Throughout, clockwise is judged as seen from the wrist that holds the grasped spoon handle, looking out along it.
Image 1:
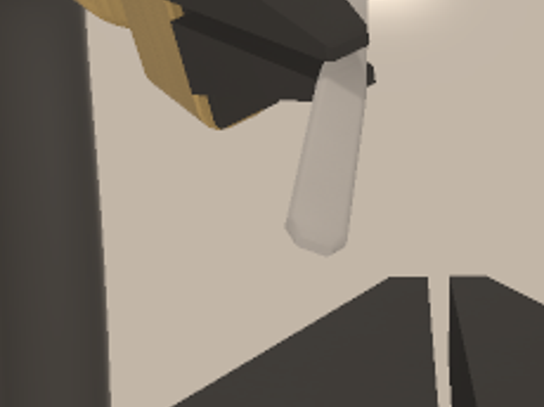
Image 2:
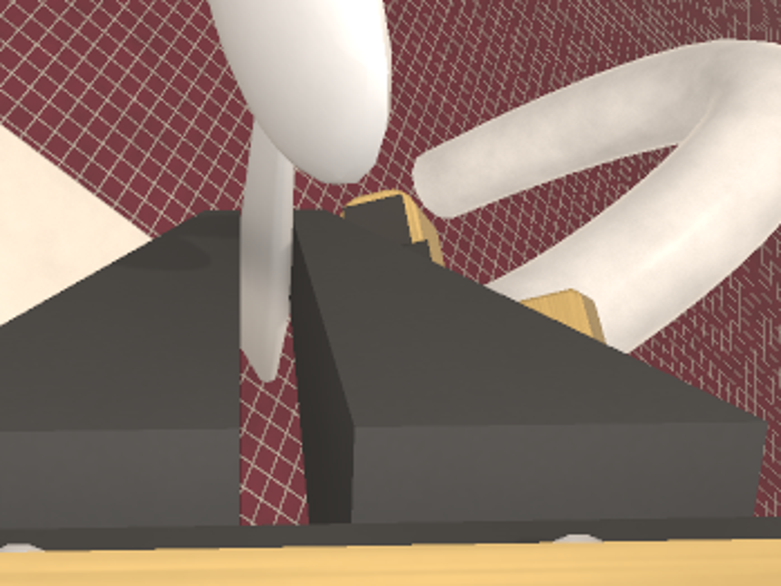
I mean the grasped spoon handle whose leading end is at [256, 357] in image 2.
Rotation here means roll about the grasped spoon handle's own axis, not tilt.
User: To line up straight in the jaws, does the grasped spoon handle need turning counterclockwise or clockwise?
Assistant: Clockwise
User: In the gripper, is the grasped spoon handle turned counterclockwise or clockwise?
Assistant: Counterclockwise
